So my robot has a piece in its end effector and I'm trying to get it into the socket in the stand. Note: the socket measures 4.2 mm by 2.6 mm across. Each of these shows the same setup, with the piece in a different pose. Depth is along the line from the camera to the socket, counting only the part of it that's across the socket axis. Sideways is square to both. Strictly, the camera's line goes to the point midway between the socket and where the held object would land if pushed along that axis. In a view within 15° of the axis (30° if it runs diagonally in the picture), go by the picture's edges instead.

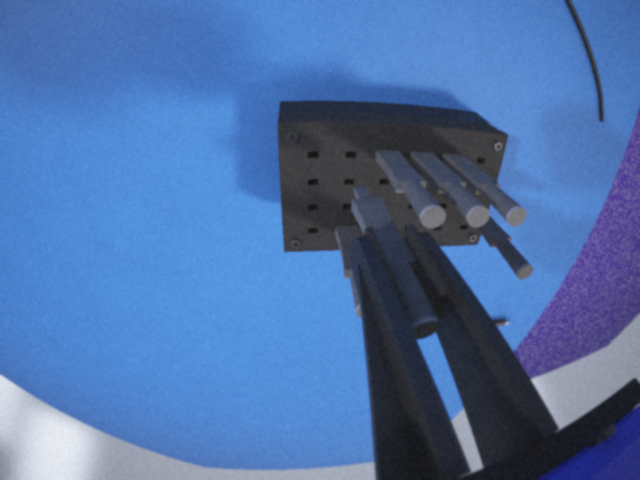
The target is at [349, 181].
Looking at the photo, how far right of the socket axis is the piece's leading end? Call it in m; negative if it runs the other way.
0.0024
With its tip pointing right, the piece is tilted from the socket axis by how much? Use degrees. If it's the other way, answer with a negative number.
-2
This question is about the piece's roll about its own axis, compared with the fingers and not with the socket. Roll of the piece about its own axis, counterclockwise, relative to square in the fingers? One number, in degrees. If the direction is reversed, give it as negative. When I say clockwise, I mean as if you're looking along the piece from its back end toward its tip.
0
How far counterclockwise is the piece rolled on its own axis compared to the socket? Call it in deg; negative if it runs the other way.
0
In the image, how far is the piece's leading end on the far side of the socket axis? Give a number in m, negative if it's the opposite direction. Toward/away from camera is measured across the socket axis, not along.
-0.0053
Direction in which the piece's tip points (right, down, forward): [-0.15, -0.63, 0.76]
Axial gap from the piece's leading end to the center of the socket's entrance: 0.0193 m

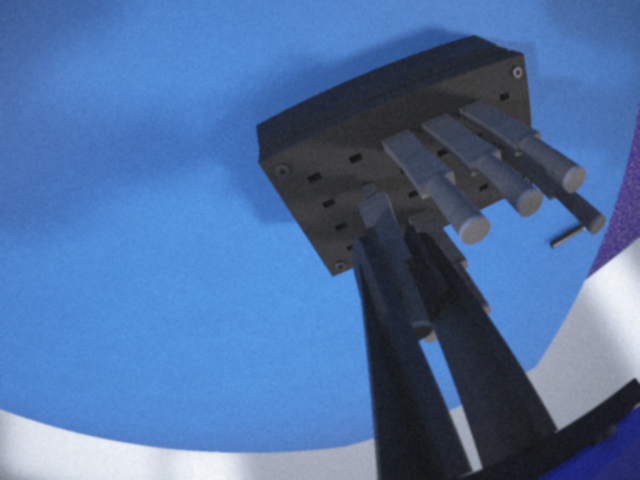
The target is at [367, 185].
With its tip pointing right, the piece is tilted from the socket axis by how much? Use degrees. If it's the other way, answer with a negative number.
5
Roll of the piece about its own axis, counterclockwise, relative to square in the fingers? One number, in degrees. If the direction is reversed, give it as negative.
32
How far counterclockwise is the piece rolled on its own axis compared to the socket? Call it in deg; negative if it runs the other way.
6
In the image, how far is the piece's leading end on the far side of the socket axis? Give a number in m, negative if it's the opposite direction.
0.0001
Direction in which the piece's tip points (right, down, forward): [-0.07, -0.66, 0.75]
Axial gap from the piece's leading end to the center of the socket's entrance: 0.0003 m

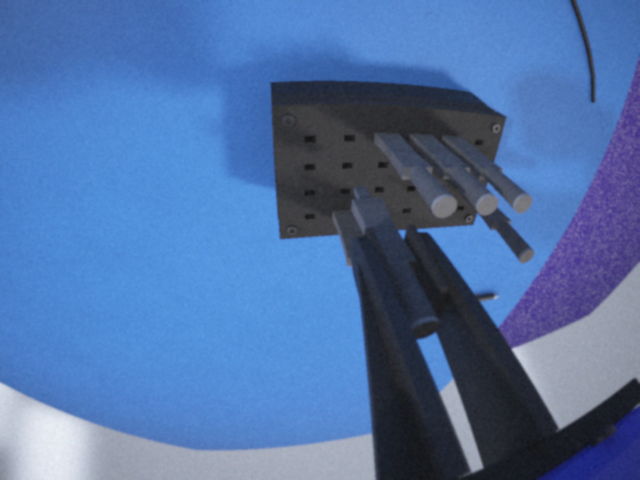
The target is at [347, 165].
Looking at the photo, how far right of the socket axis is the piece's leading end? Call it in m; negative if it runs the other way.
0.0000
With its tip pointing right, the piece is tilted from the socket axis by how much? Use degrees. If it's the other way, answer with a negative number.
0
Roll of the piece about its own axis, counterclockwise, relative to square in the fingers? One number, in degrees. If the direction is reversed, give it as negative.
0
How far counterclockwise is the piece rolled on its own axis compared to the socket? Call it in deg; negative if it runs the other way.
0
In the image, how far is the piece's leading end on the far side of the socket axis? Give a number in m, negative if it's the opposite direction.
0.0000
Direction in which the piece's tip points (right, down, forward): [-0.15, -0.63, 0.76]
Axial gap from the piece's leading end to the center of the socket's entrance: 0.0182 m

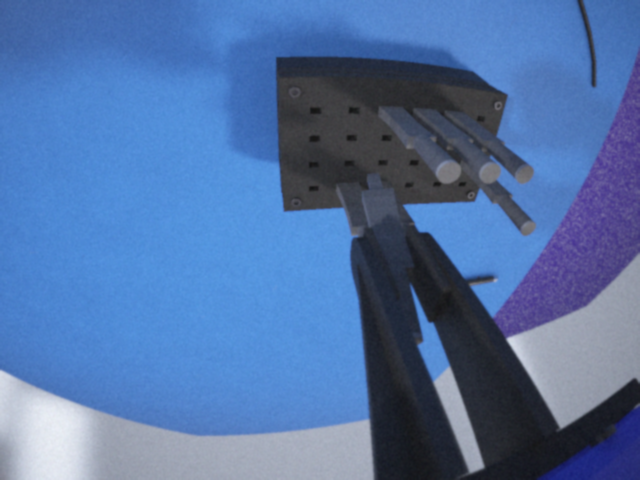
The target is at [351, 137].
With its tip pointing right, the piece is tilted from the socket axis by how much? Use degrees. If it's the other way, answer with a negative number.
10
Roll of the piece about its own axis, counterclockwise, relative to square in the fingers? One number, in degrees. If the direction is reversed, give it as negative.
9
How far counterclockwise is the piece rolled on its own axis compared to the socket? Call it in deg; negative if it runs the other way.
8
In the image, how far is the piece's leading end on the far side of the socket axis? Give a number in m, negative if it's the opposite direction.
0.0030
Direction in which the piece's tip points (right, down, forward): [-0.03, -0.76, 0.64]
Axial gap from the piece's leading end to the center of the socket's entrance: 0.0252 m

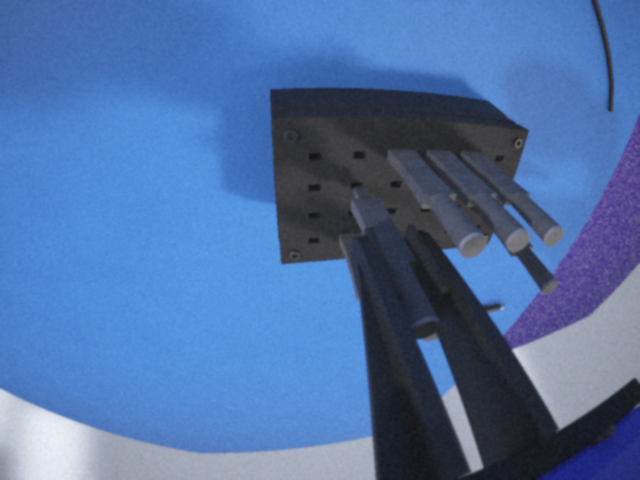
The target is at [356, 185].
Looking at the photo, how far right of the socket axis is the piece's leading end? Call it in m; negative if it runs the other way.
0.0001
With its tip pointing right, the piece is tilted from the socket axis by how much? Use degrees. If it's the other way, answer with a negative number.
0
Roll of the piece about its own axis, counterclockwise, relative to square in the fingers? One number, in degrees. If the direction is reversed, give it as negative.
0
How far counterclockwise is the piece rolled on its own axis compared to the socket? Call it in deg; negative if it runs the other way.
0
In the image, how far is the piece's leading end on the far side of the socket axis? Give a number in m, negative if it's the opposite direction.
0.0001
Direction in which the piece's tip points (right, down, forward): [-0.15, -0.63, 0.76]
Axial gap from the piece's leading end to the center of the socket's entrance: 0.0025 m

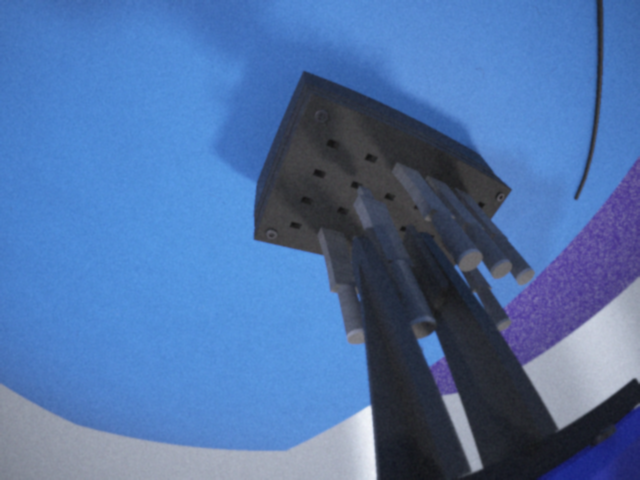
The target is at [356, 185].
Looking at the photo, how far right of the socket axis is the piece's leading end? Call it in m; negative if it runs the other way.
0.0013
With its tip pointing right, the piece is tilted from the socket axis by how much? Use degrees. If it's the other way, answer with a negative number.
2
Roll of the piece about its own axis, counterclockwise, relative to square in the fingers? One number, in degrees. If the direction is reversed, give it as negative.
-22
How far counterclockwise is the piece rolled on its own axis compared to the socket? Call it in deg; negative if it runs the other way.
-1
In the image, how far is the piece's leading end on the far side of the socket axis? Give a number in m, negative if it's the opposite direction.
-0.0011
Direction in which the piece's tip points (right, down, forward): [-0.11, -0.62, 0.77]
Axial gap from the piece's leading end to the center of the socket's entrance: 0.0058 m

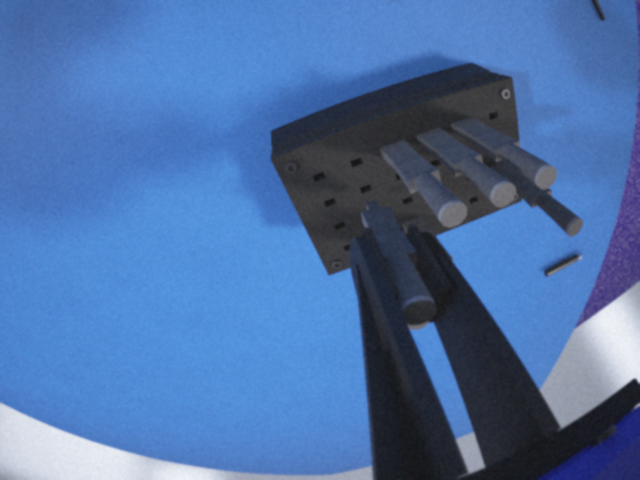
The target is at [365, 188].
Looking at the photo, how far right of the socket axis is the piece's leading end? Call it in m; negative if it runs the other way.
-0.0007
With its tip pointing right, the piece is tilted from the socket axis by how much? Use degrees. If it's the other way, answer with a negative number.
1
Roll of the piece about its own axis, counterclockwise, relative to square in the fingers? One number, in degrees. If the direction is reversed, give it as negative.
10
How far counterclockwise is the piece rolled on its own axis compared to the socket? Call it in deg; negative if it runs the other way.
-11
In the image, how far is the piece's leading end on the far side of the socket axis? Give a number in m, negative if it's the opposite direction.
0.0008
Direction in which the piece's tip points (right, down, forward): [-0.02, -0.46, 0.89]
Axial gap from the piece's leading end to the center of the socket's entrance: 0.0104 m

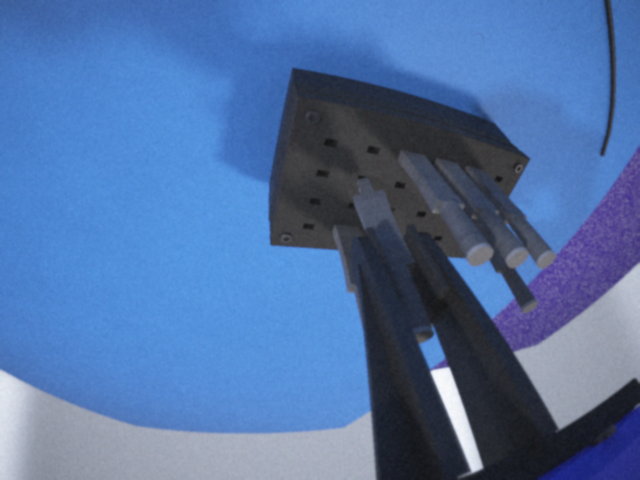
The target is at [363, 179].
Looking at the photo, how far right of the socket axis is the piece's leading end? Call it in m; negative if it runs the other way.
-0.0004
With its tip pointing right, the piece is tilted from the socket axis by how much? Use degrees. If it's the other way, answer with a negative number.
2
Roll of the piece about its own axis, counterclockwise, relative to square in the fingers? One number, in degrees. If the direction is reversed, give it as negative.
12
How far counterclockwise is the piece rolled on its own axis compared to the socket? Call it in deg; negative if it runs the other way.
23
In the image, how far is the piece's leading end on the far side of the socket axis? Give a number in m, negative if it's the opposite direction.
-0.0020
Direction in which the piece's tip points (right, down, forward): [-0.12, -0.71, 0.69]
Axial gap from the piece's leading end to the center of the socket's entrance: 0.0036 m
